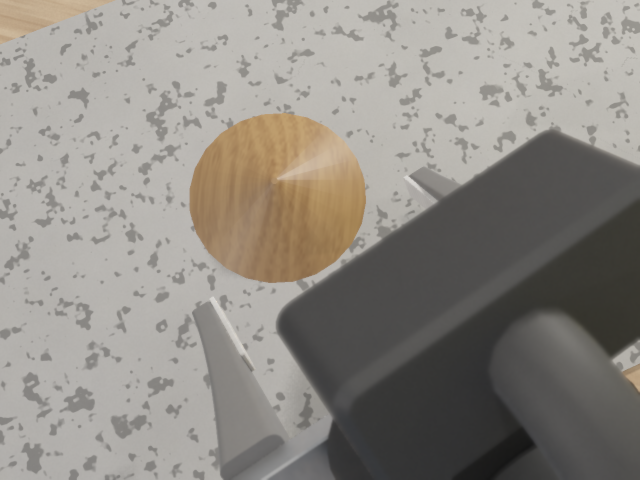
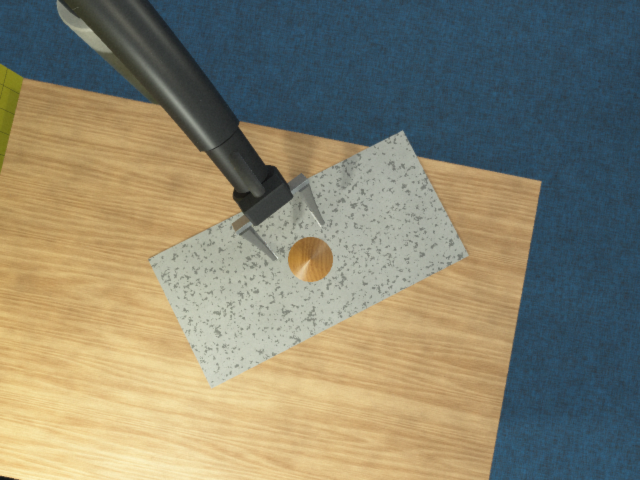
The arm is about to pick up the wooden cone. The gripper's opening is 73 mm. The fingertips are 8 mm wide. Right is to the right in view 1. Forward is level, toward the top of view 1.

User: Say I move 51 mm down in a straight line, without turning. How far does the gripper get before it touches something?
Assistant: About 31 mm
